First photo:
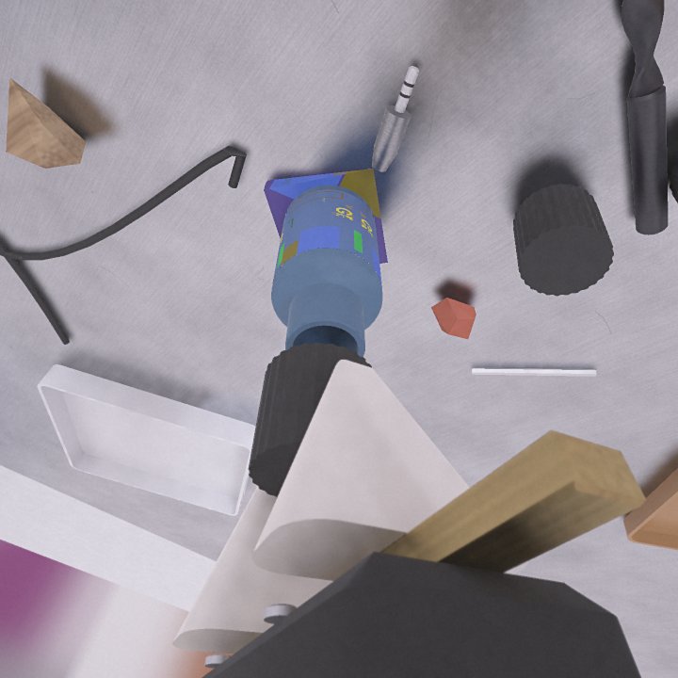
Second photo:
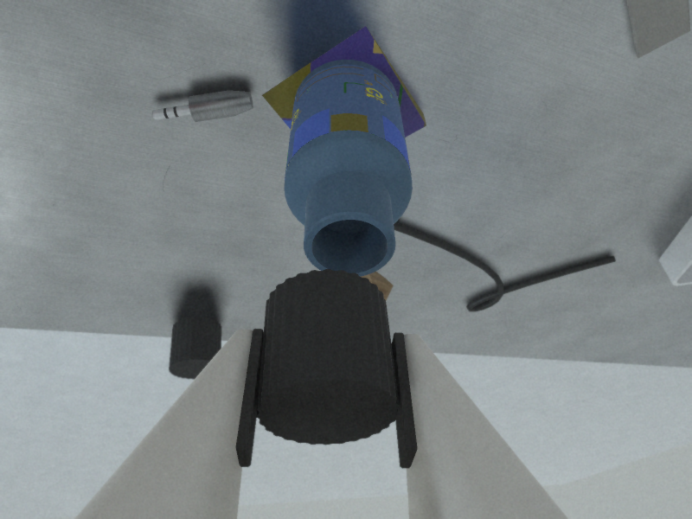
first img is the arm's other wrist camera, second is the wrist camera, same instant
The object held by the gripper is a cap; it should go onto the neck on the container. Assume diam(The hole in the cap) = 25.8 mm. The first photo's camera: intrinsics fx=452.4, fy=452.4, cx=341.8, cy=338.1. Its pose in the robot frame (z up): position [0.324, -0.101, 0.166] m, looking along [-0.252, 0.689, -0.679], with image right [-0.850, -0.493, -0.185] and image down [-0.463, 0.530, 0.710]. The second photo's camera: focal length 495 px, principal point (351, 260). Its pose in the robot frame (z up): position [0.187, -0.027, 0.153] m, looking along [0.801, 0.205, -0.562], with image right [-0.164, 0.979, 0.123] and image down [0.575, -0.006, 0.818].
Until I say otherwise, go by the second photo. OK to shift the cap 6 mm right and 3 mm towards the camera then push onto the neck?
Yes. It's already straight, so go ahead.
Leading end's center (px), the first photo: (320, 380)
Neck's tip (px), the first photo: (325, 349)
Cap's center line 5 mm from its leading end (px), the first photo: (319, 395)
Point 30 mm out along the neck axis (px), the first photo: (322, 431)
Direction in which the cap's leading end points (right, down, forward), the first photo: [0.02, -0.72, 0.70]
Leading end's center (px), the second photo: (326, 309)
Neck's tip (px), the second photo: (349, 248)
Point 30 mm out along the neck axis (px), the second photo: (351, 341)
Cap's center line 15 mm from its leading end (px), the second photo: (327, 362)
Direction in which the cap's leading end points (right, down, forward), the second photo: [-0.05, -0.73, 0.69]
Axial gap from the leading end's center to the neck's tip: 18 mm
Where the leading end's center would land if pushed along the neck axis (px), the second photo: (327, 256)
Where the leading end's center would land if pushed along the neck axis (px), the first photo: (322, 333)

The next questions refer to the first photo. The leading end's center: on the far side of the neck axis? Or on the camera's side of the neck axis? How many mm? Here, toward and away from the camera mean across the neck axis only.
7 mm to the camera's side

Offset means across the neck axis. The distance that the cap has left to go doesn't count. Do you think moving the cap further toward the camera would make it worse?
Yes
